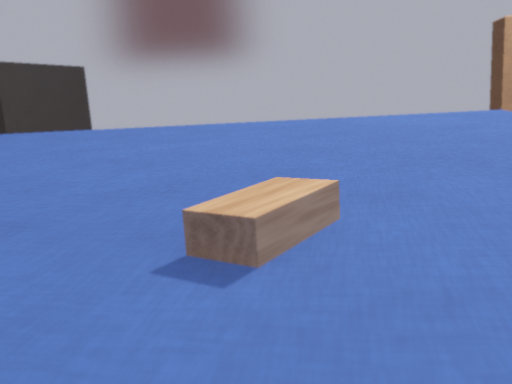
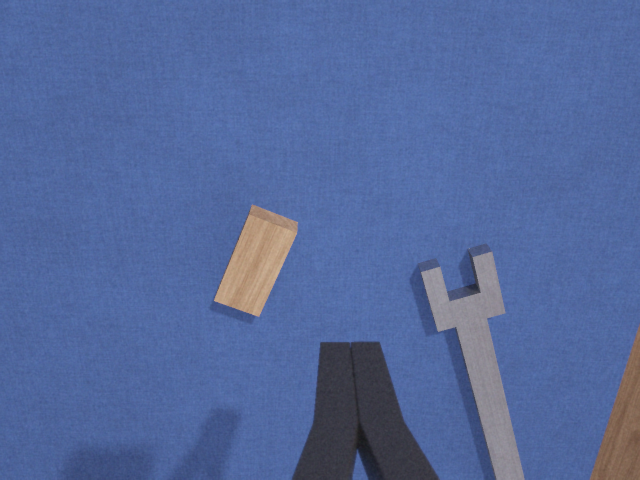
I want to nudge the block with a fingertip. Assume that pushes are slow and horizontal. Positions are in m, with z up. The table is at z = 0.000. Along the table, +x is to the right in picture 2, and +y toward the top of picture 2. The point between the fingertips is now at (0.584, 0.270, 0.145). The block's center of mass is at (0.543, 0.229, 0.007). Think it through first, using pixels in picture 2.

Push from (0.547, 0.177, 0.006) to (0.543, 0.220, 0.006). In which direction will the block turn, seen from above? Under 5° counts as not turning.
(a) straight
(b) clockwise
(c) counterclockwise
Center of mass: (255, 261)
Path: (267, 340) to (256, 275)
Looking along the push, its line passes 0.001 m left of the center of mass.
That leaves almost no lever to turn it.
Answer: a
